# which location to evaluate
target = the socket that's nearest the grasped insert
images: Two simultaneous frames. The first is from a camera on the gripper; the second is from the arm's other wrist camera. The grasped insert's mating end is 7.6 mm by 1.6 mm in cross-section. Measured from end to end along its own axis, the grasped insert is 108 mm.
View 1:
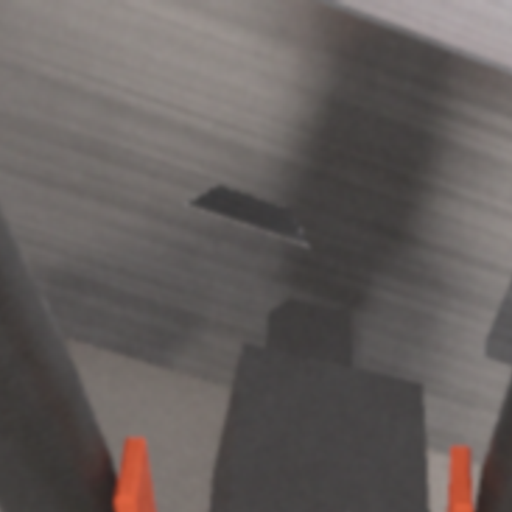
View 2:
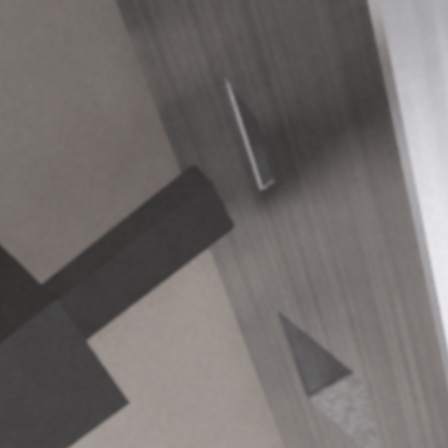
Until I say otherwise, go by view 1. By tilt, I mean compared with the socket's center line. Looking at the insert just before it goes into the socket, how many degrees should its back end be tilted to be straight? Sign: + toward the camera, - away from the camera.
-2.5°
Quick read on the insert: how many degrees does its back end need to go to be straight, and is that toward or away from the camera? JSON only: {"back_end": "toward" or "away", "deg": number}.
{"back_end": "away", "deg": 2.5}
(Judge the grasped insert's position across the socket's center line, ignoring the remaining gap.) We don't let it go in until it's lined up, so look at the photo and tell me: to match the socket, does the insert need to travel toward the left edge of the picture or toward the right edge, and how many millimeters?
Toward the left edge, 7 mm
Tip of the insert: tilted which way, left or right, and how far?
5.6° to the left
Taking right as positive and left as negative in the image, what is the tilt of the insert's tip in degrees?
-5.6°
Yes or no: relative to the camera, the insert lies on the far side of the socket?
Yes
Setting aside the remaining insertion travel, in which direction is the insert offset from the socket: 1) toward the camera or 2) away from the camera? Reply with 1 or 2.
2
